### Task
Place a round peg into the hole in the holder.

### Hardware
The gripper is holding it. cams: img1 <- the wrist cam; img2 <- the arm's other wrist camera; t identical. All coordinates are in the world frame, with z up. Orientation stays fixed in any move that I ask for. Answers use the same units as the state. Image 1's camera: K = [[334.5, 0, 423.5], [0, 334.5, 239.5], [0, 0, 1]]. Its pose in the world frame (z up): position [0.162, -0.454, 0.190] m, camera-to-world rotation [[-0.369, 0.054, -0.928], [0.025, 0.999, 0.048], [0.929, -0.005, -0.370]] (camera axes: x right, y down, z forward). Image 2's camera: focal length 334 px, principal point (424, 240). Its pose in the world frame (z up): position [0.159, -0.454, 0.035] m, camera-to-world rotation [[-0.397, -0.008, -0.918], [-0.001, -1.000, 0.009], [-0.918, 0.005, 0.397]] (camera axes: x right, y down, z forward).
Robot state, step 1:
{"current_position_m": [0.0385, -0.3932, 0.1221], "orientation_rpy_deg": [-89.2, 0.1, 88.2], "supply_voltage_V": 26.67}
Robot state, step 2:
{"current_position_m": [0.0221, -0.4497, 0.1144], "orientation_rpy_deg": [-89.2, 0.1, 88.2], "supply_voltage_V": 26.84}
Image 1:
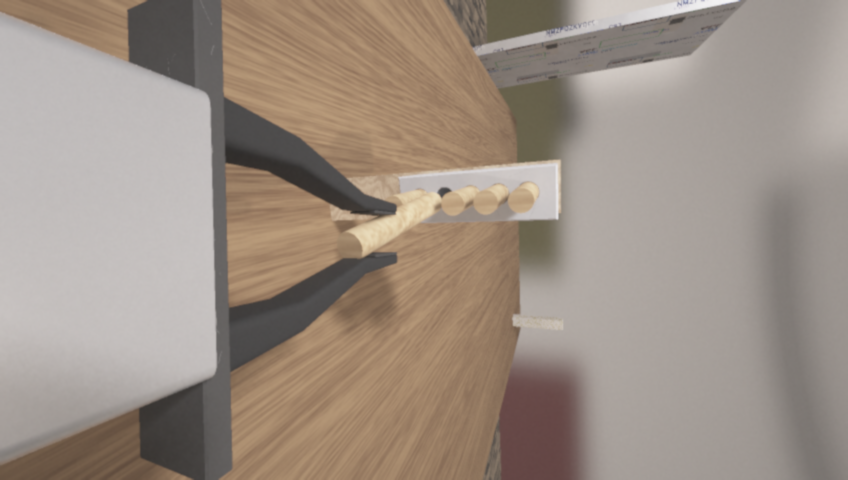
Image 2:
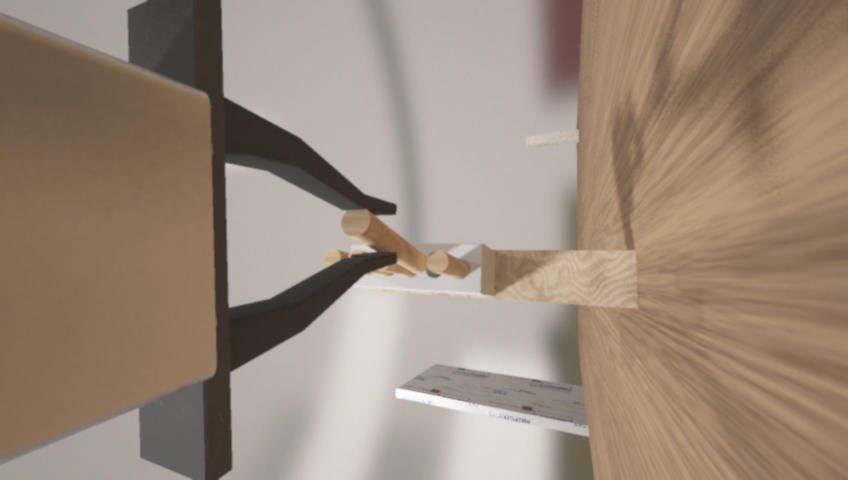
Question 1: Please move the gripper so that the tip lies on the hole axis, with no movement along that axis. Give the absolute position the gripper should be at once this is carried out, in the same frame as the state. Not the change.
[0.0222, -0.4502, 0.1137]

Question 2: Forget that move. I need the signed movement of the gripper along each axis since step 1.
[-0.0164, -0.0565, -0.0077]

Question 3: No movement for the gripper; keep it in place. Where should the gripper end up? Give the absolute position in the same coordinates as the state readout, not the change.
[0.0221, -0.4497, 0.1144]
